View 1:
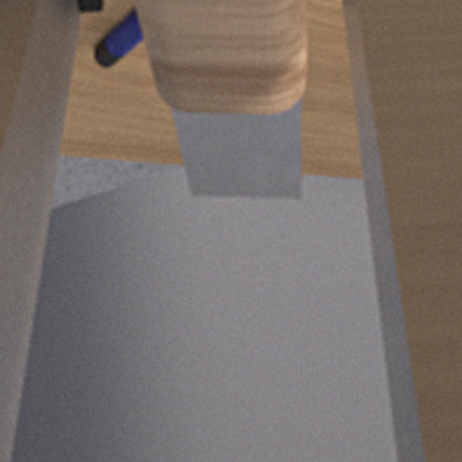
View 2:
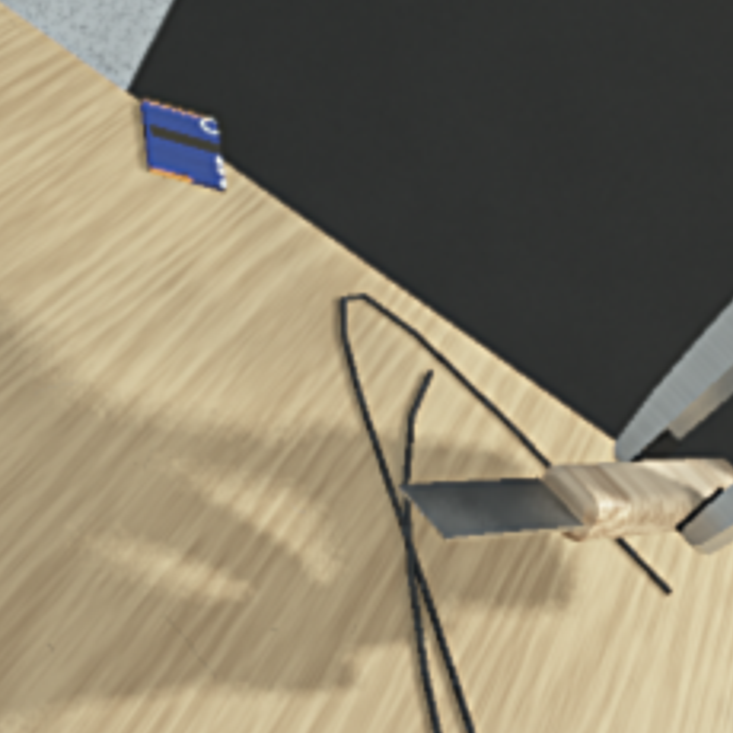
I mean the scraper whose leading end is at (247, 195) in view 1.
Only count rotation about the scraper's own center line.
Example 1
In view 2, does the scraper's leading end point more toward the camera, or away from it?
Toward

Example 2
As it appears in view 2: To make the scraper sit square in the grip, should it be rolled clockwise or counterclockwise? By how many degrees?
Clockwise, 5 deg
